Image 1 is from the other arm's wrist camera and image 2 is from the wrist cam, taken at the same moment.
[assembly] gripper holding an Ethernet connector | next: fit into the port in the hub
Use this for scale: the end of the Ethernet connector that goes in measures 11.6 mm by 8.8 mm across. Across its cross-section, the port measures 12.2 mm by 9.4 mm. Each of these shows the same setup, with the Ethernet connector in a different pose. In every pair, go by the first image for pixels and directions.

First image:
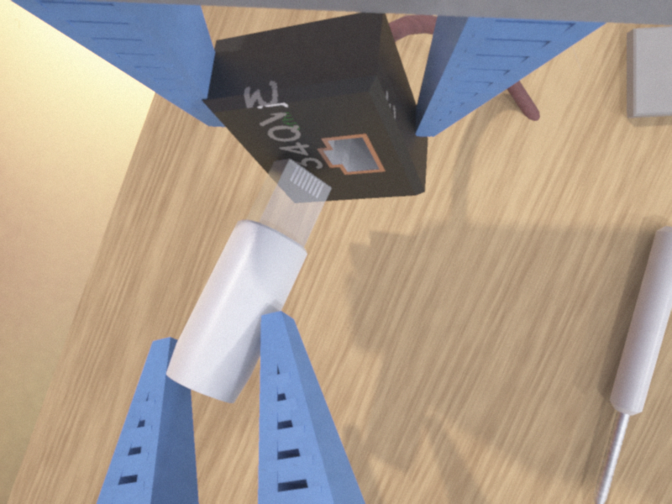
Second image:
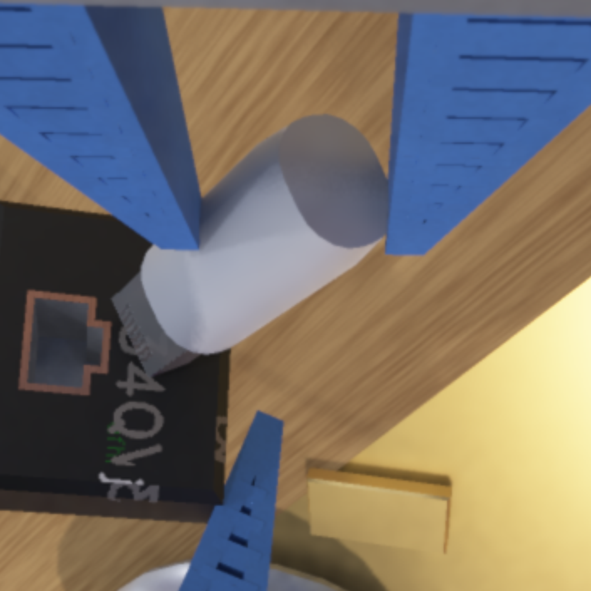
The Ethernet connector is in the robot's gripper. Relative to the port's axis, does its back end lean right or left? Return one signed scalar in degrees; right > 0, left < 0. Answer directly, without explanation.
-17
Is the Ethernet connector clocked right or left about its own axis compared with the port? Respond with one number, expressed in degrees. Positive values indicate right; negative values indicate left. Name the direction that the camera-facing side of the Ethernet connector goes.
-31
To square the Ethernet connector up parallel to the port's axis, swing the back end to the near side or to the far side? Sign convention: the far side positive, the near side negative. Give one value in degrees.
-9
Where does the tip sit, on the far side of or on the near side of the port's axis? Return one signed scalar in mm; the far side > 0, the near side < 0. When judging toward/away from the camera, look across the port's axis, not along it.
7
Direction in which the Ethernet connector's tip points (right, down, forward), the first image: [0.40, -0.89, 0.21]

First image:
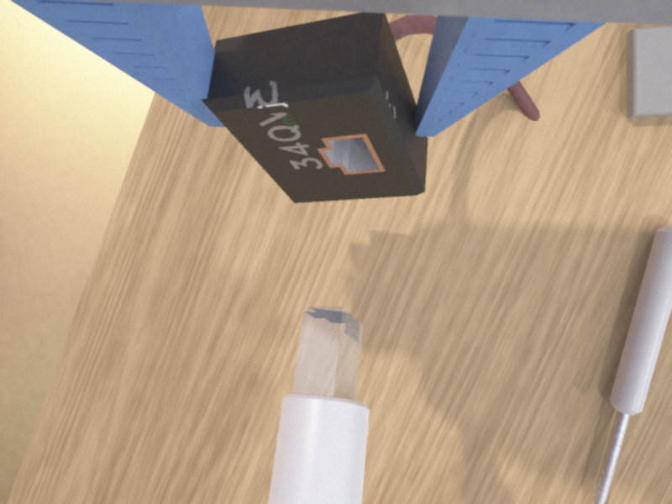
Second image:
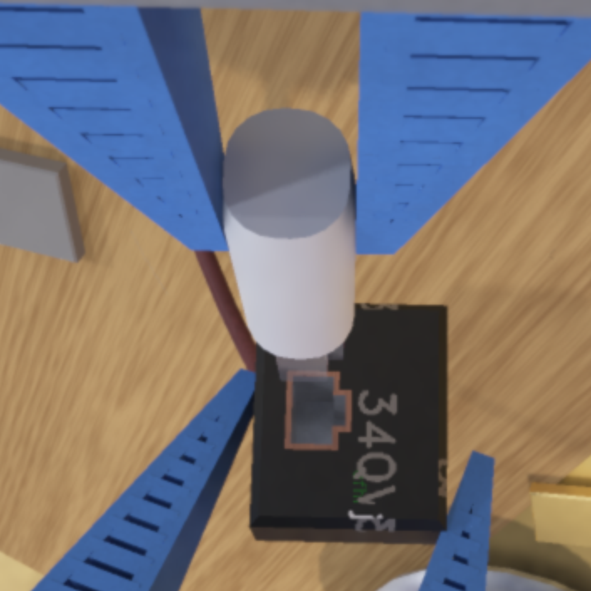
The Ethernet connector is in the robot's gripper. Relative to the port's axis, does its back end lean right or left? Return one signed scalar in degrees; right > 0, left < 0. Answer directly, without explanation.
0
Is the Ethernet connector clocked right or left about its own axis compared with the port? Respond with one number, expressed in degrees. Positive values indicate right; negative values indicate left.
0
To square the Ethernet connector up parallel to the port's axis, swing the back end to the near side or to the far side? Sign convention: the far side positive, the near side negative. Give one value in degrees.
0
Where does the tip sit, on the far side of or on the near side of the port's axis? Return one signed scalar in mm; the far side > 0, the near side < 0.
0
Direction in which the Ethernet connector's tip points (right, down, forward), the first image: [0.11, -0.93, 0.35]

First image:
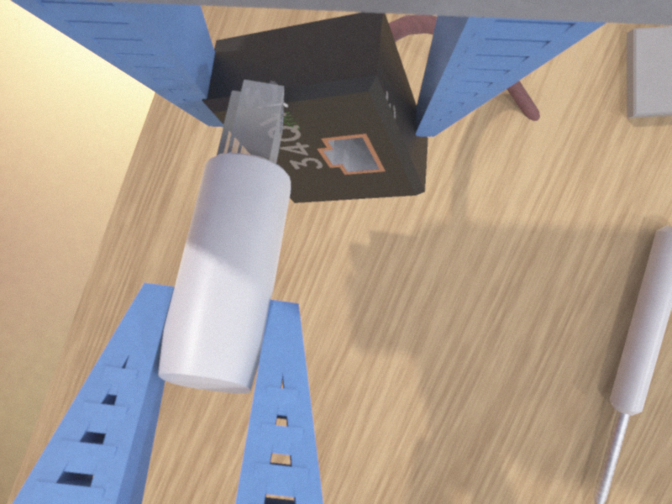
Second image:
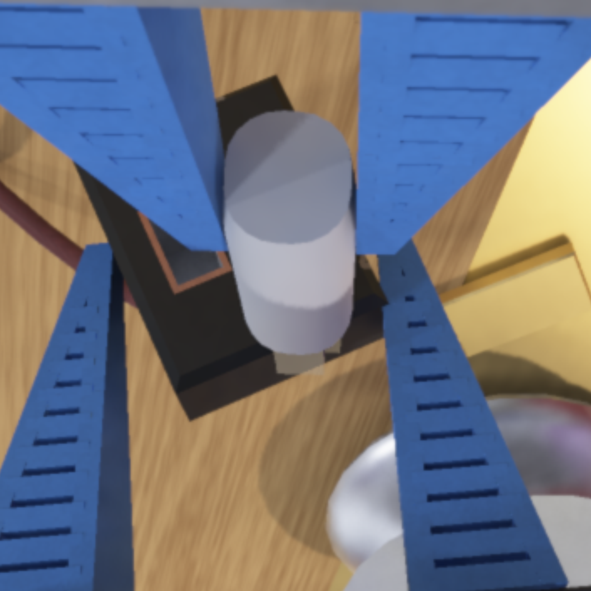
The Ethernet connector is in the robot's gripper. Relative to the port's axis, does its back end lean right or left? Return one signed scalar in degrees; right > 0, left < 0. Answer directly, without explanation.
-1
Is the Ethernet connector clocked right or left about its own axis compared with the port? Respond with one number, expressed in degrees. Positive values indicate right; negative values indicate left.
26
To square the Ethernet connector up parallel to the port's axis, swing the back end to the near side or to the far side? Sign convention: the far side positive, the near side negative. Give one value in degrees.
2
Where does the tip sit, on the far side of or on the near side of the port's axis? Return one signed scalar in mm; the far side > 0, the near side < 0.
-14
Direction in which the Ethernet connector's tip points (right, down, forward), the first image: [0.12, -0.92, 0.38]

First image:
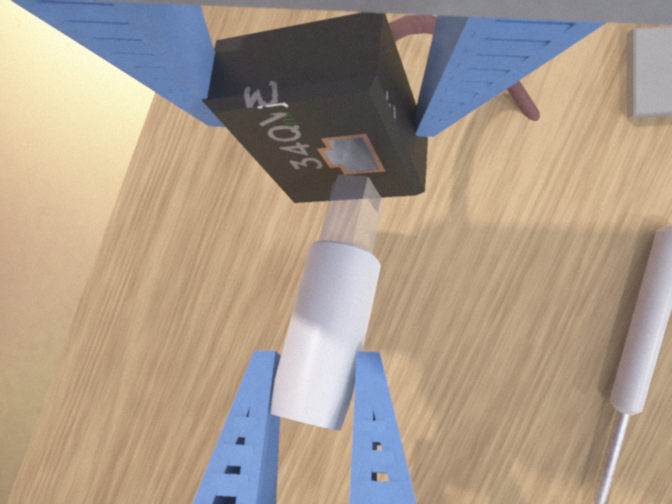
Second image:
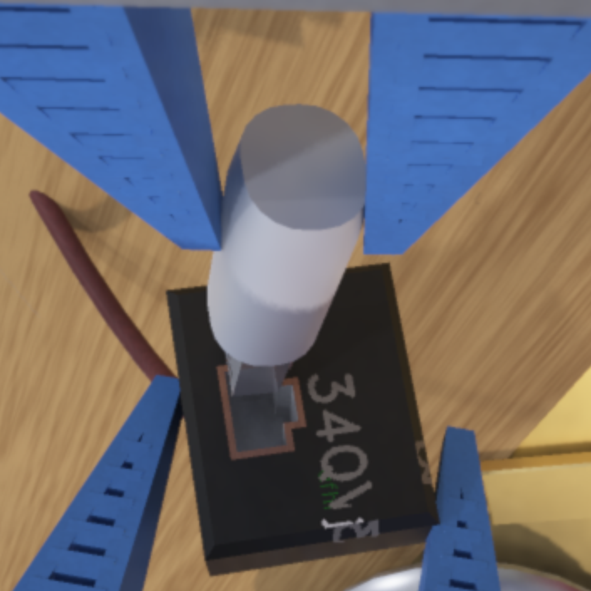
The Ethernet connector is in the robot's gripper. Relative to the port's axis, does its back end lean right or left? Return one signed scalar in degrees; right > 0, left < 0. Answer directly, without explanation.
-7
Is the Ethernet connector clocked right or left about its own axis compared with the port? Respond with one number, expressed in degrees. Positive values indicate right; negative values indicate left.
0
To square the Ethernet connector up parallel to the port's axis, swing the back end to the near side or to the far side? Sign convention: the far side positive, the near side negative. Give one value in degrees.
-4
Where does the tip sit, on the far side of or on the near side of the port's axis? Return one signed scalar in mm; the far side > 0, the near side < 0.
6
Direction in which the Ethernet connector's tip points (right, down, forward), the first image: [0.23, -0.93, 0.29]
